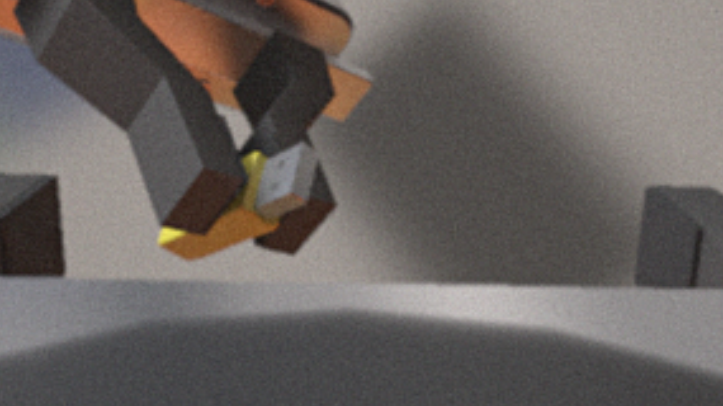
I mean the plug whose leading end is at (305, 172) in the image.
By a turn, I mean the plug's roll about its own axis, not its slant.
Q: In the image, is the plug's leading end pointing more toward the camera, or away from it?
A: Toward

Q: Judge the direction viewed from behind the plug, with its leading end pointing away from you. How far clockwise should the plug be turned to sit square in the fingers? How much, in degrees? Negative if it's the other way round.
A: 17
